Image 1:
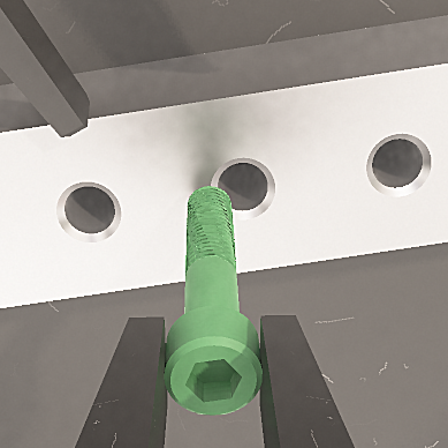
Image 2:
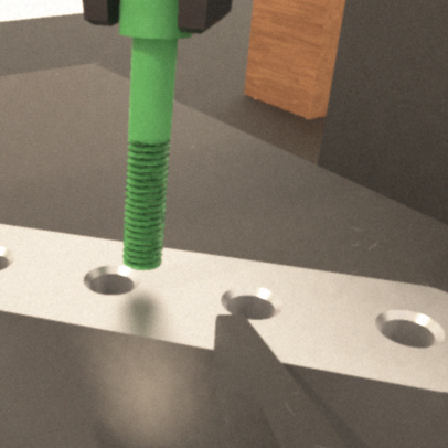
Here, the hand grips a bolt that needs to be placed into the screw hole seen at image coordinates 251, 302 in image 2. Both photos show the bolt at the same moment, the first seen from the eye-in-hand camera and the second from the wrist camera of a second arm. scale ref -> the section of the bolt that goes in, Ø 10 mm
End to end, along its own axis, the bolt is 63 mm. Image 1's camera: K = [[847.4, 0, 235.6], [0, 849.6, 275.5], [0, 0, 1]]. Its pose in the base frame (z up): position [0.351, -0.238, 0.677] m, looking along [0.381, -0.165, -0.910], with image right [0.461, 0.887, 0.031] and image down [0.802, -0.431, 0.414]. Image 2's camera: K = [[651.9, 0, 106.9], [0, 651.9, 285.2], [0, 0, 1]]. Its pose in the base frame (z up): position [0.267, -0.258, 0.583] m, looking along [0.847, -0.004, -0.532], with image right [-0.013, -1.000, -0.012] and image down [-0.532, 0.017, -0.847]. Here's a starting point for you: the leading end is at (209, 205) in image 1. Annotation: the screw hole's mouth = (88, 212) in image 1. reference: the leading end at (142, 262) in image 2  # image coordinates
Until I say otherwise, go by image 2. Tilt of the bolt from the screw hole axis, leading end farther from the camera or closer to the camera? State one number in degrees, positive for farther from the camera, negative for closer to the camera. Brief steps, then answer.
Leading end at (142, 262)
50 mm back along its center line: (154, 50)
If it were straight, that would be at (146, 54)
The difference has a component of 5.9 px farther from the camera
At about 1.17 px/mm, that's 5.9 / 1.17 = 5.0 mm
Its back end leans asin(5.0 / 50) = 6° that way, so its leading end points closer to the camera
Answer: -6

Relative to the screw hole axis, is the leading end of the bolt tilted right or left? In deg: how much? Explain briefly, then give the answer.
Leading end at (142, 262)
50 mm back along its center line: (154, 50)
If it were straight, that would be at (146, 54)
The difference has a component of 6.3 px right
At about 4.73 px/mm, that's 6.3 / 4.73 = 1.3 mm
Its back end leans asin(1.3 / 50) = 1° that way, so its leading end points left
Answer: Left, 1°

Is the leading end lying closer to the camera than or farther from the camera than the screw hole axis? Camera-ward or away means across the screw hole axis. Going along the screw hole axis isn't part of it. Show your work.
Image 2: leading end at (142, 262), screw hole at (251, 302)
Image 1: leading end at (209, 205), screw hole at (88, 212)
Let g be the gap along the axis, d the offset away from image 2's camera, and s the offset to the right in image 2
s ≈ -27.2 mm
In image 2 it looks 6.4 mm out along the axis: 0.84 g + 0.54 d + 0.05 s = 6.4
In image 1 it looks 24.0 mm across the axis (right is positive): 0.65 d - 0.76 s = 24.0
Solving: g = 5.9 mm, d = 5.1 mm
Answer: Farther
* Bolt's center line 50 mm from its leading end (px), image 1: (212, 334)
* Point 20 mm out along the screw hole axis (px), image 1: (76, 246)
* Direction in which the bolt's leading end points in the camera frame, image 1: [-0.04, -0.51, 0.86]
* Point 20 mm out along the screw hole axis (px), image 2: (260, 228)
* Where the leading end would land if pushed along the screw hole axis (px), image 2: (141, 283)
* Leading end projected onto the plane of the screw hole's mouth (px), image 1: (209, 196)
